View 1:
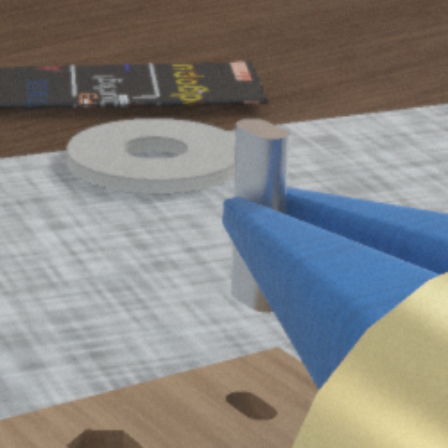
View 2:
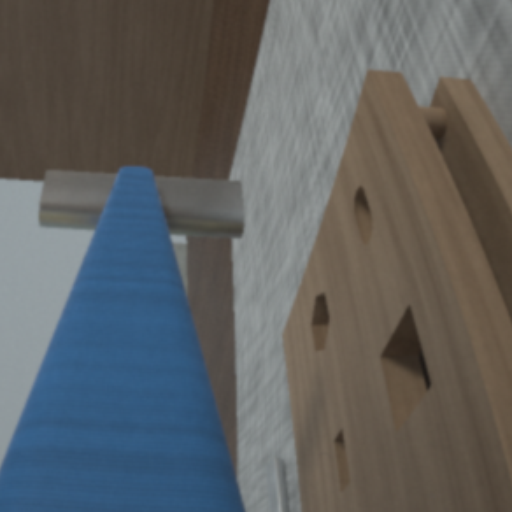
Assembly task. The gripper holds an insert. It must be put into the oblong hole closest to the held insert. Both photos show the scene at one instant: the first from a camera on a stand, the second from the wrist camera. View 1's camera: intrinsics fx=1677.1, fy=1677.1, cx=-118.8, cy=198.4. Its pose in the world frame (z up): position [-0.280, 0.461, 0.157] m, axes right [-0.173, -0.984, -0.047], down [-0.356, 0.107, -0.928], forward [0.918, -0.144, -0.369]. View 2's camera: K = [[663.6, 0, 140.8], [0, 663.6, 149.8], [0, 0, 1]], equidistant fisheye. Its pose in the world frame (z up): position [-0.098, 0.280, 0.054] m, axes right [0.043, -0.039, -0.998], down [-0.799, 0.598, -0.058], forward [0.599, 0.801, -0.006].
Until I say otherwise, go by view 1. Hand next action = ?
It's lined up and straight, so guide it straight in.
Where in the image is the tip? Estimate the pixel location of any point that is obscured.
(255, 299)
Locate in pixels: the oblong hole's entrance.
(251, 405)
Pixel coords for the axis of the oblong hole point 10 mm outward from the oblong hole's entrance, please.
(253, 352)
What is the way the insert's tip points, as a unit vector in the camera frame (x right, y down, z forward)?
[0.05, 0.93, 0.37]
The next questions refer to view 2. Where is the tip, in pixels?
(240, 209)
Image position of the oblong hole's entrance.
(362, 214)
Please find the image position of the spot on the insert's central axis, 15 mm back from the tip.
(140, 203)
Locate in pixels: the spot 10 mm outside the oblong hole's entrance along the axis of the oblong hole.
(301, 212)
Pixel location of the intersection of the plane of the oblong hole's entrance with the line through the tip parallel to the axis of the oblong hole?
(362, 214)
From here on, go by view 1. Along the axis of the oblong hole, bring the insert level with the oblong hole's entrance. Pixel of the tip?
(251, 405)
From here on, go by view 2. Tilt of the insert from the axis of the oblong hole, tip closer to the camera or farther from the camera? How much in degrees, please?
0 degrees
